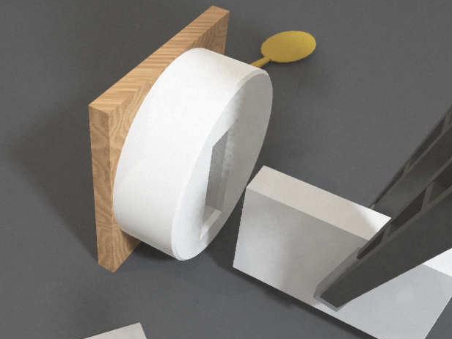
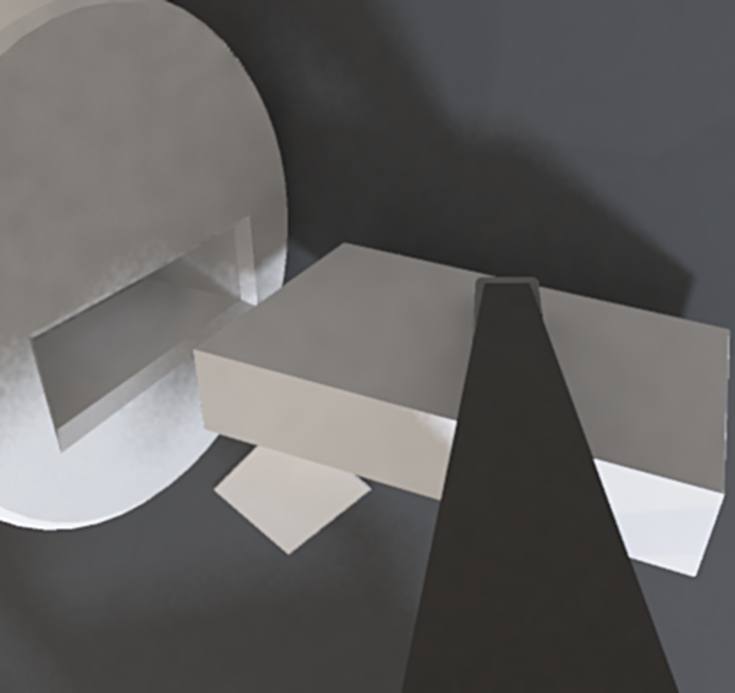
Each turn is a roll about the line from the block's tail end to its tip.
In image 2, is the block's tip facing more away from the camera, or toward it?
away
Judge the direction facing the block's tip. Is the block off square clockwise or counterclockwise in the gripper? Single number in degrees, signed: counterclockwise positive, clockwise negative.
+1
